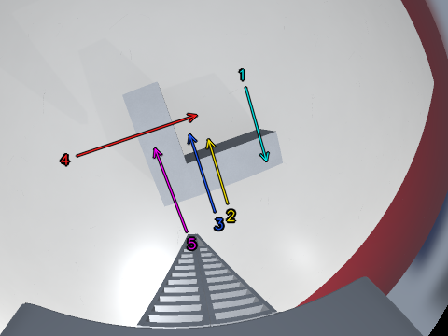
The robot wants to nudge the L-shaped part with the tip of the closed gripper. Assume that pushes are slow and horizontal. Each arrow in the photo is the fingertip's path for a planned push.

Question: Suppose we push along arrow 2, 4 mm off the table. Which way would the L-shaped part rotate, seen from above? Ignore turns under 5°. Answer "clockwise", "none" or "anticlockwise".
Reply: anticlockwise
